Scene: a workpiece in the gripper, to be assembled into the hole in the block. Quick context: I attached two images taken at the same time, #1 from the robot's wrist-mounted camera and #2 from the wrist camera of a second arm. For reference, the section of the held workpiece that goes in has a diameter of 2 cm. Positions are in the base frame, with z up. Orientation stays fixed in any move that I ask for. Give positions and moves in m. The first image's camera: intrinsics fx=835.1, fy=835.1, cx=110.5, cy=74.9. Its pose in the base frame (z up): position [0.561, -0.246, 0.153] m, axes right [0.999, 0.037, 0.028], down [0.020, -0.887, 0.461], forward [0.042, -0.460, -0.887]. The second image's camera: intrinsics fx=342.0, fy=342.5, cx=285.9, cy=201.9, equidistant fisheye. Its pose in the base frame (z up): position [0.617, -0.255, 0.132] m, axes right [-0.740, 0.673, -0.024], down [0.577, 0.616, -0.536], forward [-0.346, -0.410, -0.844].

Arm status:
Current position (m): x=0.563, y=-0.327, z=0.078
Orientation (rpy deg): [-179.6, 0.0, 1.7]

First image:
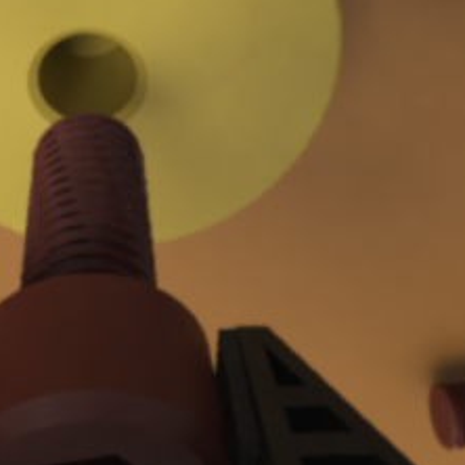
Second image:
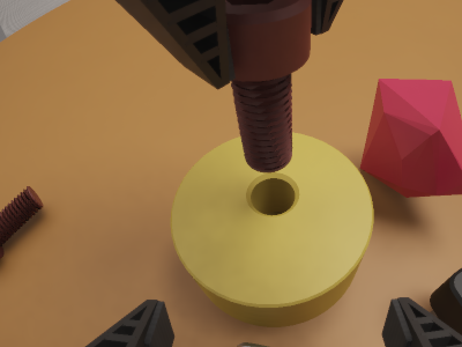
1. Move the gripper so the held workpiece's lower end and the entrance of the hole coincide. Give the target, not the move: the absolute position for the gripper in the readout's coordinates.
x=0.563, y=-0.327, z=0.050
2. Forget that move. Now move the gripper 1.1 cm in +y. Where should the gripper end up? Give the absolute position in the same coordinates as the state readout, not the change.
x=0.563, y=-0.316, z=0.078
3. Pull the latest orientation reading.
[-179.6, 0.0, 1.7]
